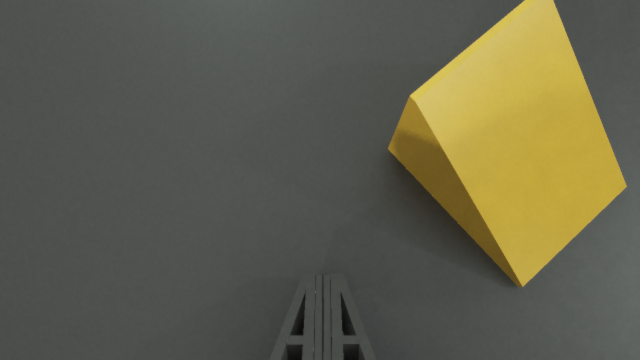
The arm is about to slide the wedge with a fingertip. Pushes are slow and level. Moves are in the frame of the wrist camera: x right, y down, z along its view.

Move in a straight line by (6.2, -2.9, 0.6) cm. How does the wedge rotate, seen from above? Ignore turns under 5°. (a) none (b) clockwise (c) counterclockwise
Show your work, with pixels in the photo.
The push goes from (323, 289) to (527, 187).
In the photo, it goes mostly right.
The center of mass is at (499, 135). Projected to the push's height, it's at (491, 142).
The push's line passes below the center of mass.
Pushing right, below the center of mass, turns it counterclockwise.
Answer: c
